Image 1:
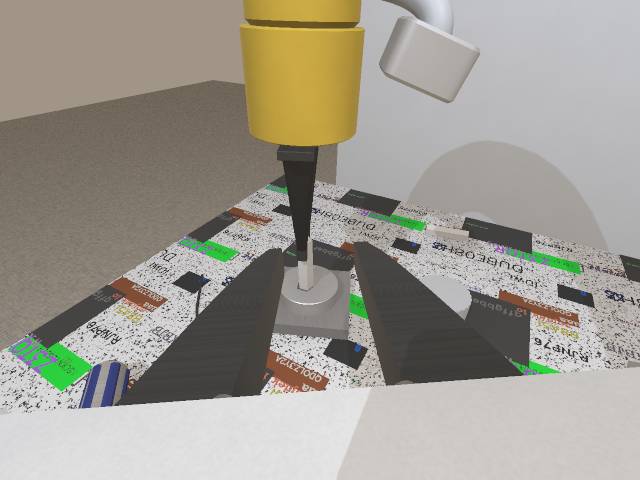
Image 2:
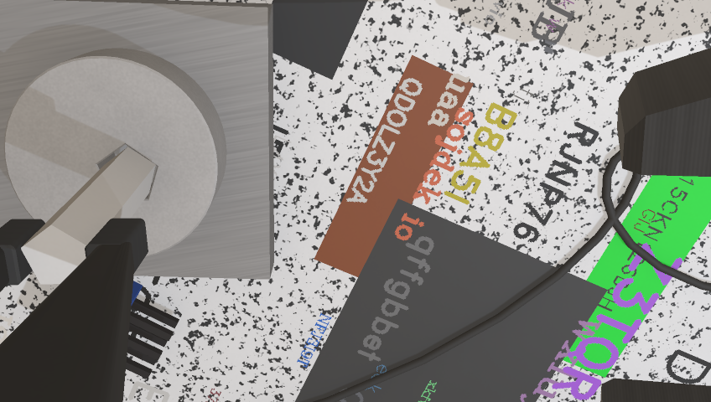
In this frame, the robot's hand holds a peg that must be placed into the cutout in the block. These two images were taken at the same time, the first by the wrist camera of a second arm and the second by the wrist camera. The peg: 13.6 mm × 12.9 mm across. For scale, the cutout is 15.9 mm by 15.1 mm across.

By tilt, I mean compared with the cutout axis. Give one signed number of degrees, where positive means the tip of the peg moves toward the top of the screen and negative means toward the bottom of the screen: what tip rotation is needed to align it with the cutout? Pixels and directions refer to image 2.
-2
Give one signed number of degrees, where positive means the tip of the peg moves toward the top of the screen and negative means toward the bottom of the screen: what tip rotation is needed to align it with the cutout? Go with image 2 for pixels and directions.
-2
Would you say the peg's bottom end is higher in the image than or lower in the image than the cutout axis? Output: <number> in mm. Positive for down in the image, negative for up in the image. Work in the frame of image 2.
-1.2
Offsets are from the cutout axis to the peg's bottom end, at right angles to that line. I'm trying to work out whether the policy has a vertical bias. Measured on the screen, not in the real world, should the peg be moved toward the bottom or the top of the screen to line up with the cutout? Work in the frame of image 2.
Bottom
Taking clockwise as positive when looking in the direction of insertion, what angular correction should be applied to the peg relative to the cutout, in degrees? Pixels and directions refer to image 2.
2°
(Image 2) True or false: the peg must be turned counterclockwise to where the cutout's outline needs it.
False
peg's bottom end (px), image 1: (306, 285)
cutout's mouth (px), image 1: (304, 285)
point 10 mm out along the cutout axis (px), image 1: (304, 277)
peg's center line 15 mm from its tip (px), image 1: (305, 273)
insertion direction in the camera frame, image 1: [-0.02, 0.83, 0.56]
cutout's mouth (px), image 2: (127, 174)
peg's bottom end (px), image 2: (130, 172)
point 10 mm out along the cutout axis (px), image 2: (115, 186)
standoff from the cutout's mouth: 1.8 mm
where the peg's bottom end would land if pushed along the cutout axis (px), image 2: (132, 170)
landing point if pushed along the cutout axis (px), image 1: (306, 286)
